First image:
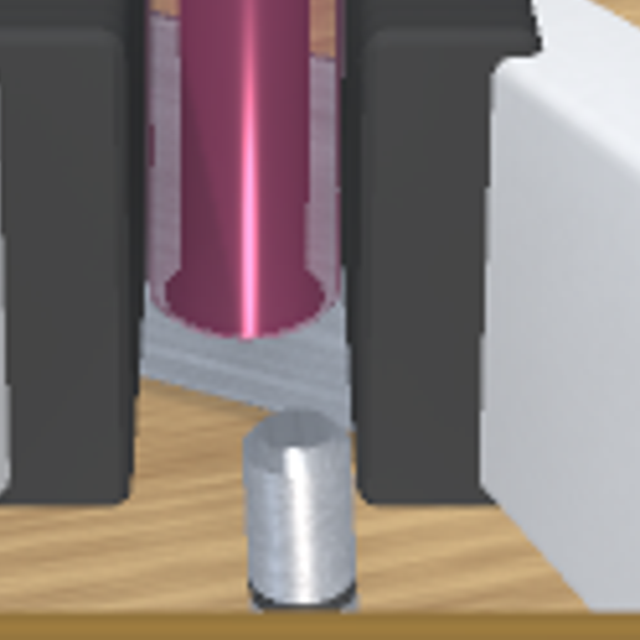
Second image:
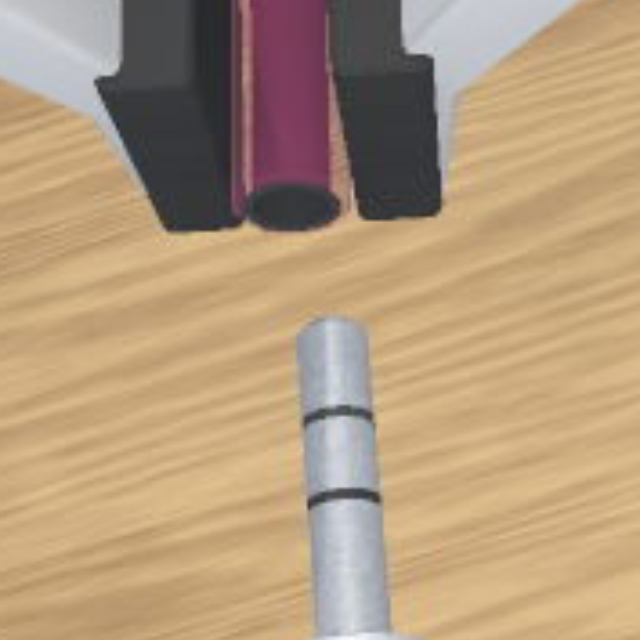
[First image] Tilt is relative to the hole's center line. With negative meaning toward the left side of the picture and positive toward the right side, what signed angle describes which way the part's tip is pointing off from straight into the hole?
-3°
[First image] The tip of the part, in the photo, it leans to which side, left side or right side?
left
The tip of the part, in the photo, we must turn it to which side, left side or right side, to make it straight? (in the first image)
right
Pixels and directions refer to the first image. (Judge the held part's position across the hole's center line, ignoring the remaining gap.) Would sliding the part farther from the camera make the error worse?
Yes
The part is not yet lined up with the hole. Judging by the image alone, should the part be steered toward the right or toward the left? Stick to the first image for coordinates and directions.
Toward the left
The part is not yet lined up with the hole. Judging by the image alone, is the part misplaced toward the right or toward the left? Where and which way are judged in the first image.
Toward the right
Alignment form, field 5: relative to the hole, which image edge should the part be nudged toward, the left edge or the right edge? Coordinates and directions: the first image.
Left edge
